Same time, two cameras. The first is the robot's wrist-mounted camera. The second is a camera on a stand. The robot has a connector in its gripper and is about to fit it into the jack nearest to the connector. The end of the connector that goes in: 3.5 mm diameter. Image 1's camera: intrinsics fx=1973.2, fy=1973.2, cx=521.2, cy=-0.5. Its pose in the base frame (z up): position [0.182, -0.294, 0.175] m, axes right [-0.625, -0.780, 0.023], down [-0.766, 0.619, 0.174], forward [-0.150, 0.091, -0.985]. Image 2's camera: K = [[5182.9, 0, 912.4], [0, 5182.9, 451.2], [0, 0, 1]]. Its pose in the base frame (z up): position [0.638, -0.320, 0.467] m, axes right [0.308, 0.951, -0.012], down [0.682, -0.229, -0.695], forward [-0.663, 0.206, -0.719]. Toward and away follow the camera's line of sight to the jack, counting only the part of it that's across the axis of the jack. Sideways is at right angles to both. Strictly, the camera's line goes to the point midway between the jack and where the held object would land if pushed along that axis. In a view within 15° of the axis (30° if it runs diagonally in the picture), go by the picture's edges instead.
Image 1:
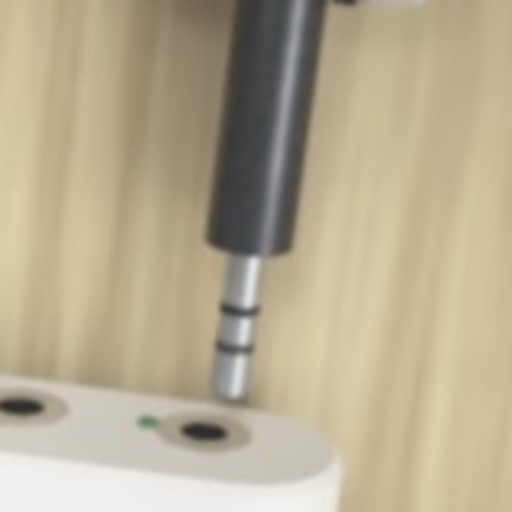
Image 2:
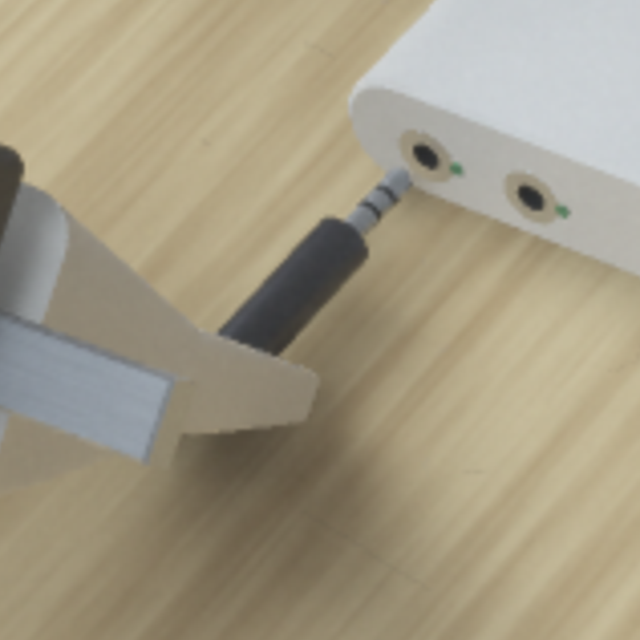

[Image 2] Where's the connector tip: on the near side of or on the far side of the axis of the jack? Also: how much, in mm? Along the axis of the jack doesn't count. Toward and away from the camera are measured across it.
2 mm to the far side
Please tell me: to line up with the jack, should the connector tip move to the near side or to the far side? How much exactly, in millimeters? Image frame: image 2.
2 mm to the near side
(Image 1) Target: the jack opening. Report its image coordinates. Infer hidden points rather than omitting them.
[203, 432]
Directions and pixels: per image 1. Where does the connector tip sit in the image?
[227, 393]
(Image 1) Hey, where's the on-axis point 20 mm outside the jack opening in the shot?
[233, 215]
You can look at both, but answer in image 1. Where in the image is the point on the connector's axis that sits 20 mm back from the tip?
[257, 177]
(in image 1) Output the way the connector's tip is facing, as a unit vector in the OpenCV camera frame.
[-0.15, 0.97, 0.17]
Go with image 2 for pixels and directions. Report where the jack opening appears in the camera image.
[426, 156]
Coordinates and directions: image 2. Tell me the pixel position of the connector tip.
[403, 175]
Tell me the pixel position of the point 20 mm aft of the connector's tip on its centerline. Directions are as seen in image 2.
[316, 269]
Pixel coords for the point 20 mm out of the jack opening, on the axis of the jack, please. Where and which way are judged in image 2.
[340, 249]
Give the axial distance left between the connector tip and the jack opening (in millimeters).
3
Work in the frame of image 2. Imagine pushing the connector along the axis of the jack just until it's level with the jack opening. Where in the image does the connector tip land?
[417, 160]
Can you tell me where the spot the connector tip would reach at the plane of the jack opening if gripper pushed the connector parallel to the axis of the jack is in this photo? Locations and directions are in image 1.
[223, 428]
